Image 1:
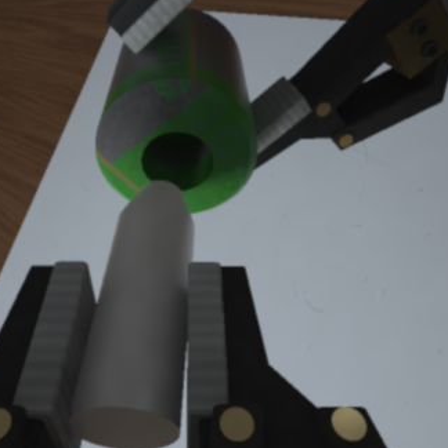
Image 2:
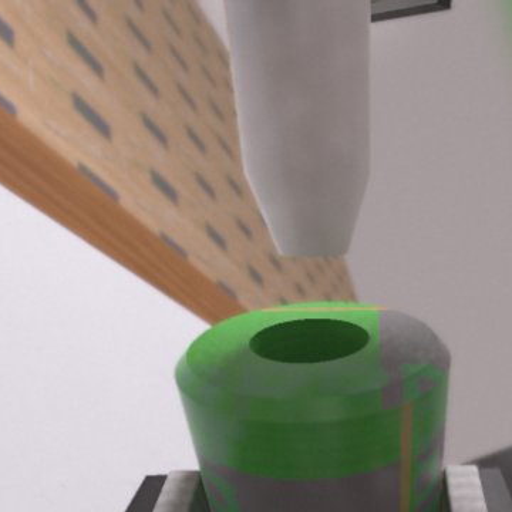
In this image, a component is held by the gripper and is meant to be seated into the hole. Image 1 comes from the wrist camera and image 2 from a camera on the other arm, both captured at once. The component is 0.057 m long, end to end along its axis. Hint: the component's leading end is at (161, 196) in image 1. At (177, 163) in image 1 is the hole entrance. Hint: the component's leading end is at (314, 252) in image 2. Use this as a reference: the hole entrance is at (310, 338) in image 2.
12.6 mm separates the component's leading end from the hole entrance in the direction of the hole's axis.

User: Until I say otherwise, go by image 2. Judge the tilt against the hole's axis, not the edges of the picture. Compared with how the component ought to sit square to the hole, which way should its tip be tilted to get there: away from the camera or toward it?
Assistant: Away from the camera
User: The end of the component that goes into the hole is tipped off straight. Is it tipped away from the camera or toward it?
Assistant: toward
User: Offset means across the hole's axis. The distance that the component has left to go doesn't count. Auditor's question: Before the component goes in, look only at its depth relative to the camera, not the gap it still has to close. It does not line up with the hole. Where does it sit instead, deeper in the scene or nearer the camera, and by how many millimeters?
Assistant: Deeper in the scene, 4 mm
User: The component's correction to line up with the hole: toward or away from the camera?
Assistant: Toward
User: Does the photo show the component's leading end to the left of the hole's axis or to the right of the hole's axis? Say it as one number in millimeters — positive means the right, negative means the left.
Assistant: 2
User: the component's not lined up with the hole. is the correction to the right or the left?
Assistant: to the left
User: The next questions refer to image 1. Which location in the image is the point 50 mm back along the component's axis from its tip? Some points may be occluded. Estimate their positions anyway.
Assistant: (130, 390)
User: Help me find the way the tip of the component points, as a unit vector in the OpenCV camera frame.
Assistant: [0.04, -0.70, 0.71]
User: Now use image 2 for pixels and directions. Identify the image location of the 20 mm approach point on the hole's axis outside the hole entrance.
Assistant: (297, 203)
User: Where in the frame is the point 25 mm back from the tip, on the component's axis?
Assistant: (300, 48)
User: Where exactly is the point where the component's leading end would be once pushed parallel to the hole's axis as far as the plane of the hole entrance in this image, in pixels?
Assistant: (320, 330)
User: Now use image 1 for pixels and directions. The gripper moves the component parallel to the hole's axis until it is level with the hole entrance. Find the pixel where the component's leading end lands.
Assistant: (163, 167)
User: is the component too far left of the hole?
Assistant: yes
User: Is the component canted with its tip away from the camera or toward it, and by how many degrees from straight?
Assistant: Tip toward the camera, 2.5°
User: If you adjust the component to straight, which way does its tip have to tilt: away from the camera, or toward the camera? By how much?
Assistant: Away from the camera, 2.5 degrees
